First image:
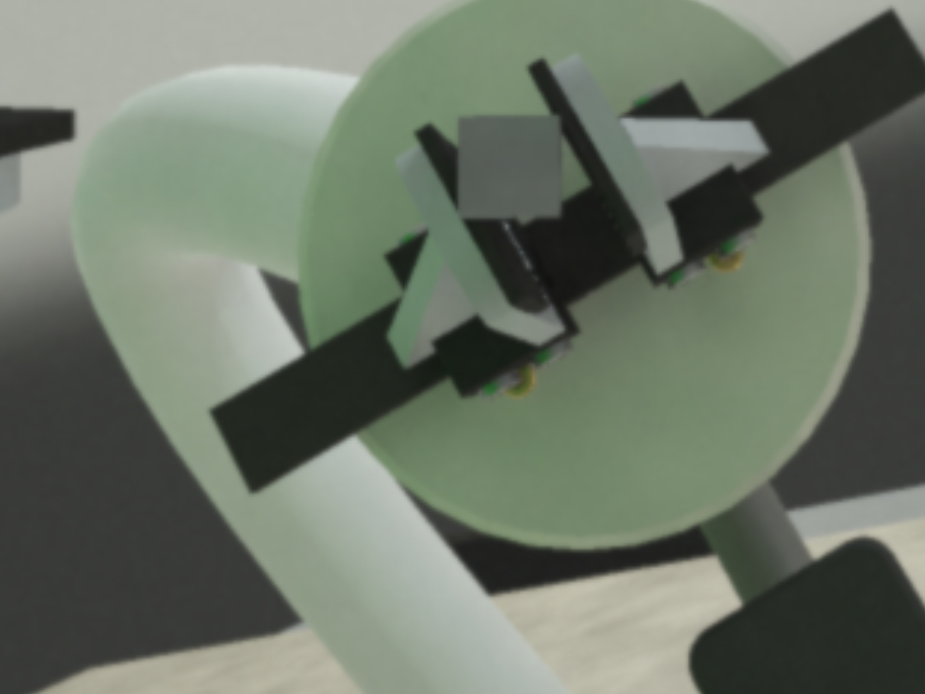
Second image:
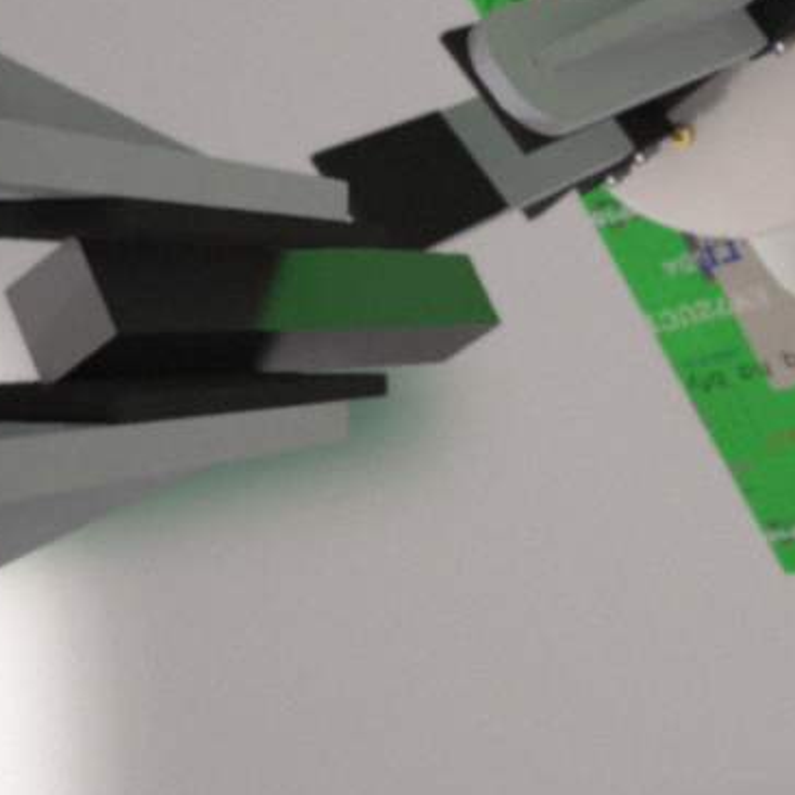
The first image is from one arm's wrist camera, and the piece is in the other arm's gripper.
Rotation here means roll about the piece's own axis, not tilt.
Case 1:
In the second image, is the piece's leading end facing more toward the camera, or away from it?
Away
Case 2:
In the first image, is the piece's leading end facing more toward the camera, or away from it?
Toward
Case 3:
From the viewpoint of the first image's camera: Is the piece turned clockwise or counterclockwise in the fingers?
Clockwise
